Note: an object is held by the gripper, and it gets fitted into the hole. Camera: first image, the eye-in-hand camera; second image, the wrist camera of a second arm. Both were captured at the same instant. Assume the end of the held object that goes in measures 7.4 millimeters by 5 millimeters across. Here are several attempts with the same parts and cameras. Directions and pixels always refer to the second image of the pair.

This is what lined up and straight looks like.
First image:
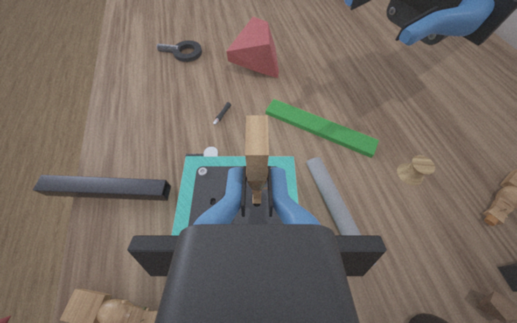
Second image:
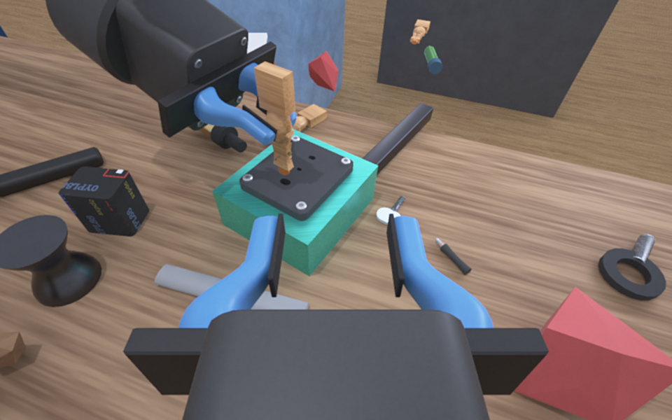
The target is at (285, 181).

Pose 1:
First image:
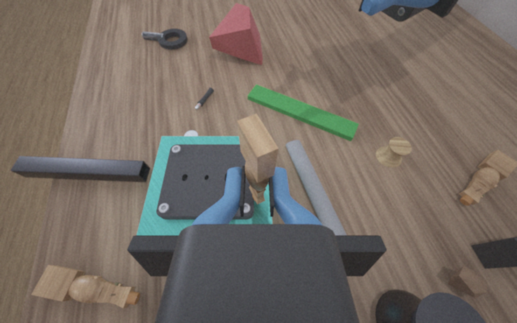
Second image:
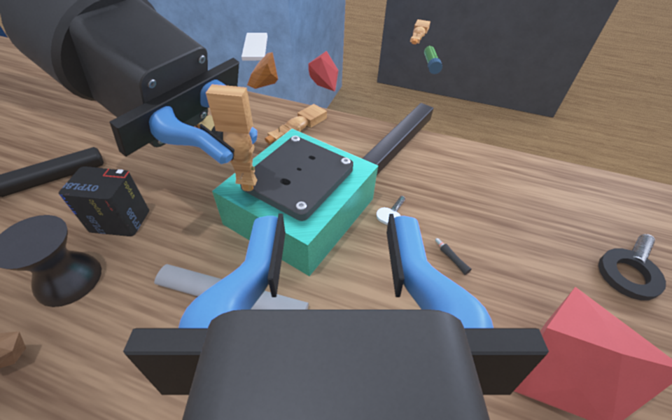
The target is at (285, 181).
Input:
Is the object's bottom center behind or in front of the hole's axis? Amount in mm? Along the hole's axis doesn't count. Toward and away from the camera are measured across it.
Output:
in front, 3 mm

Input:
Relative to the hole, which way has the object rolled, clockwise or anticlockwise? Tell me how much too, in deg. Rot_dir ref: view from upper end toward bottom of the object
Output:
anticlockwise, 26°

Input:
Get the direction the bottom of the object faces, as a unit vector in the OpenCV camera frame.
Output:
[-0.03, 0.67, 0.74]

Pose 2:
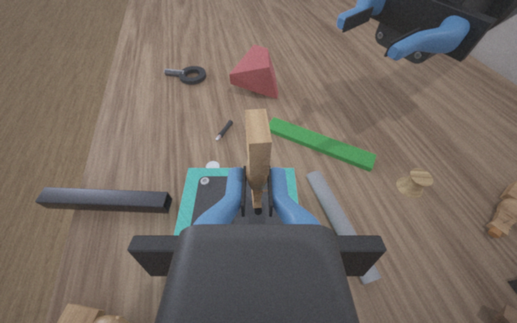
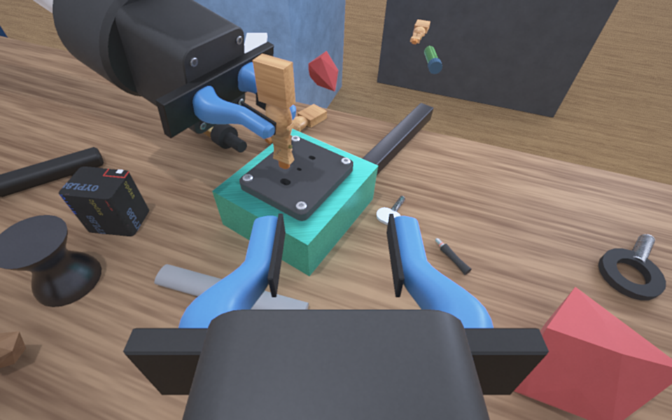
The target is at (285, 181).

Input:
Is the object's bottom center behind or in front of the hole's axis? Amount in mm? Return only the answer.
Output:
behind, 1 mm

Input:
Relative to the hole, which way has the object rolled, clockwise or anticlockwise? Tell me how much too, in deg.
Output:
anticlockwise, 6°

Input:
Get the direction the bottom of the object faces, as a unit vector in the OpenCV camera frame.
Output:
[-0.02, 0.66, 0.75]

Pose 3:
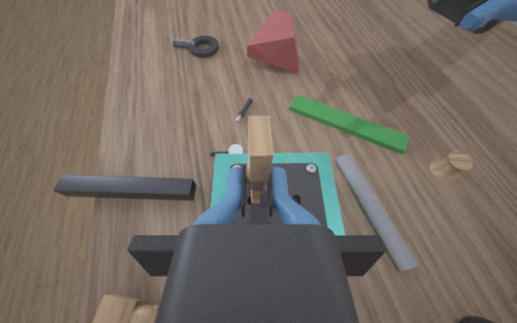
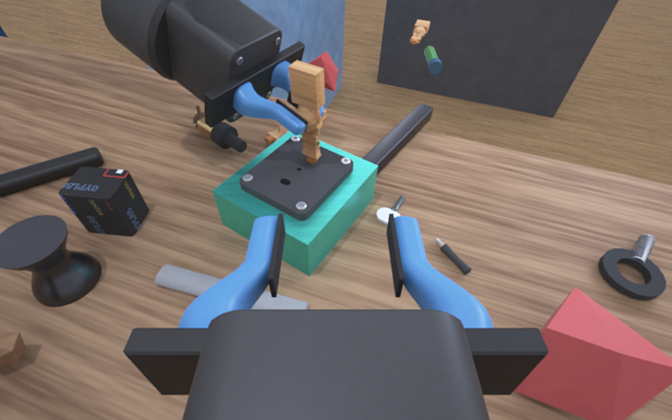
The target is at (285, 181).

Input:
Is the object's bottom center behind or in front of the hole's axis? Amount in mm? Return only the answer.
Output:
behind, 20 mm

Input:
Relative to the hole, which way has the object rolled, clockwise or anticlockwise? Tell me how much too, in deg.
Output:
anticlockwise, 3°

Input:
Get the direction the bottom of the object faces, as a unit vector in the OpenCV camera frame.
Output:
[0.00, 0.65, 0.76]

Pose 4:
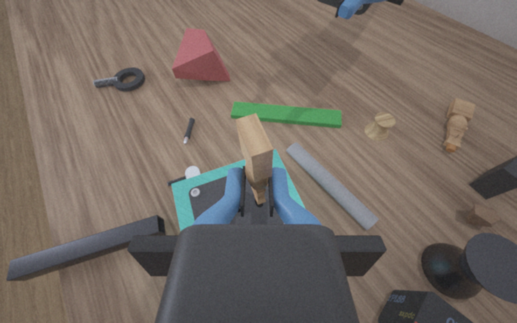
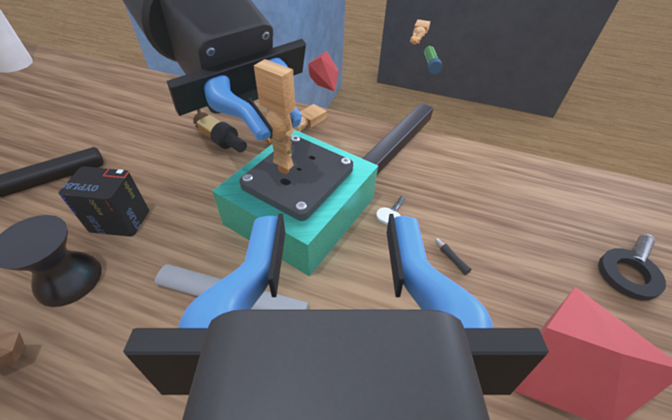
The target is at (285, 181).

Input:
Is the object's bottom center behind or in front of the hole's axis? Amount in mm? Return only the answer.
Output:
0 mm

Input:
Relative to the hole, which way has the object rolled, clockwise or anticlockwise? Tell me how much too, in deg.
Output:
0°

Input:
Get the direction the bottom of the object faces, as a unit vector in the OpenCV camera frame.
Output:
[-0.03, 0.67, 0.74]
